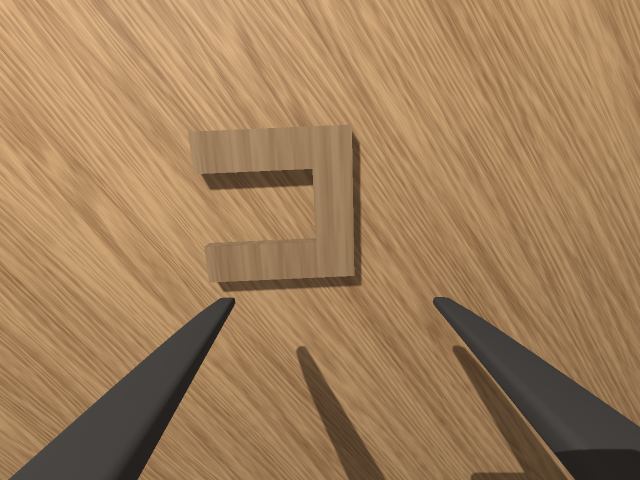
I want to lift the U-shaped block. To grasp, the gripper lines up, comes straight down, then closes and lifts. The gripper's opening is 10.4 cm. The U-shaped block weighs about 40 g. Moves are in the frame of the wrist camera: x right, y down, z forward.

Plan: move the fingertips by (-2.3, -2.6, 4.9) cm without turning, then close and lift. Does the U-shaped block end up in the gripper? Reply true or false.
false
